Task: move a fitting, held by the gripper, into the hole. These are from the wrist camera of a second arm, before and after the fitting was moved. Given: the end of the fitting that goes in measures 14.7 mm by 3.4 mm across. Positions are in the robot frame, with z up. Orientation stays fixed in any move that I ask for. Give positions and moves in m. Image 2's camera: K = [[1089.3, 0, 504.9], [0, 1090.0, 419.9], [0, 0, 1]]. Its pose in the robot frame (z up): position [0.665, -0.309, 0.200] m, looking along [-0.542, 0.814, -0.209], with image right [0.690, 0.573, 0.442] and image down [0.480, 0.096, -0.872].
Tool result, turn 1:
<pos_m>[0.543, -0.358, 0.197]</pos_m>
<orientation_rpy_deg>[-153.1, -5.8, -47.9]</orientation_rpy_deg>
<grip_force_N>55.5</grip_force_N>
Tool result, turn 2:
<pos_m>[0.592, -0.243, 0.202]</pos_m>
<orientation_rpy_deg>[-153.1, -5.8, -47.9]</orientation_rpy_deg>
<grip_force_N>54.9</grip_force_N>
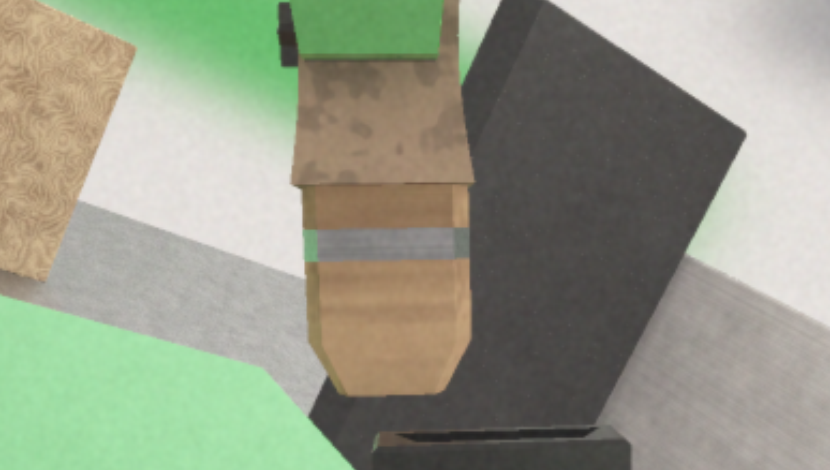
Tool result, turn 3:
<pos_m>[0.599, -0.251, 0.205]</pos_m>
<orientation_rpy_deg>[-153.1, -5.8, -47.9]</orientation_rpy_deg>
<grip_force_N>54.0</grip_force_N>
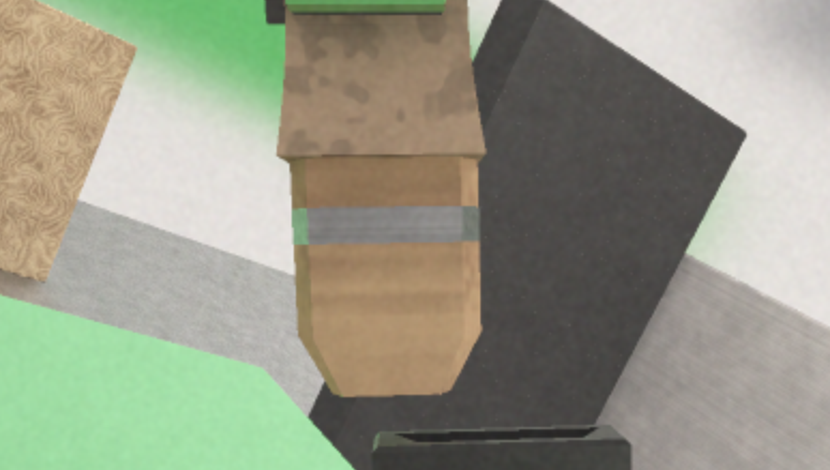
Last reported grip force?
54.0 N

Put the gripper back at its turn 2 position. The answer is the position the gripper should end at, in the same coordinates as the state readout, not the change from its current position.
[0.592, -0.243, 0.202]

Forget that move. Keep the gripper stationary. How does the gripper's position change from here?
[0.000, 0.000, 0.000]
